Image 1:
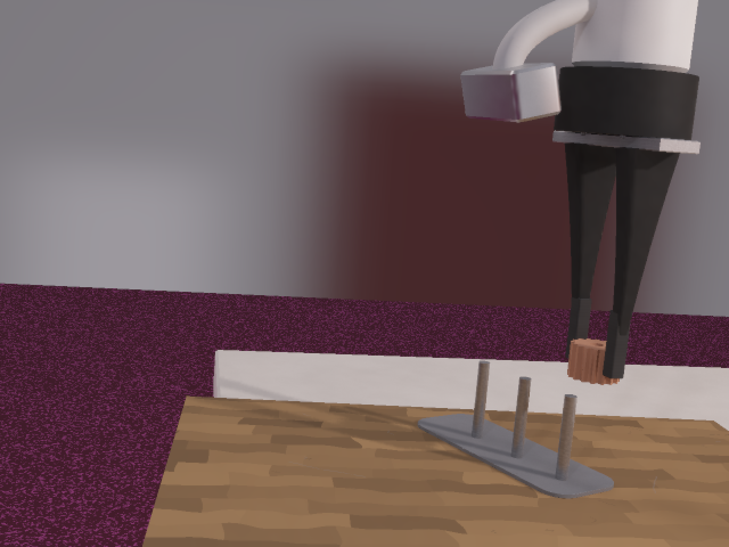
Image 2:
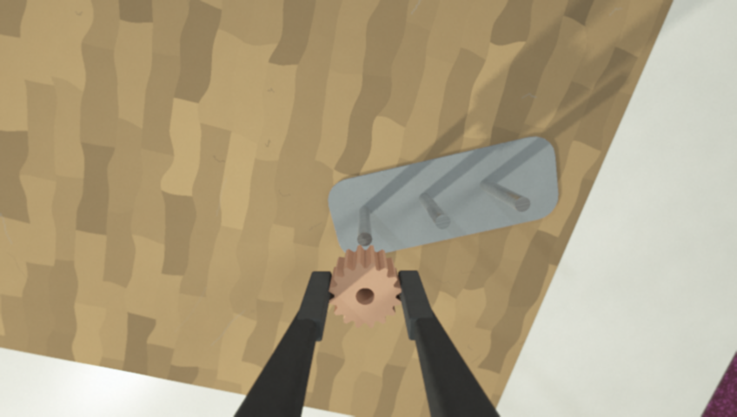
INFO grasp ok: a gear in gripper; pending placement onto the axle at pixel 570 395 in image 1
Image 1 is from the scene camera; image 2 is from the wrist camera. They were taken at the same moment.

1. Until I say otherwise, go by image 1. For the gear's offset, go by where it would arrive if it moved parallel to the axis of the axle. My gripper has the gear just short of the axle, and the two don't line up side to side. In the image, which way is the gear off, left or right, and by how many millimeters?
Right, 10.0 mm
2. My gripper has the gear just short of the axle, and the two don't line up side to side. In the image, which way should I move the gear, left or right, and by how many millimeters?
Left, 10.0 mm
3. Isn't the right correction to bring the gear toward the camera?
Yes
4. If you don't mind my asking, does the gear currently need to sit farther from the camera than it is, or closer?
closer
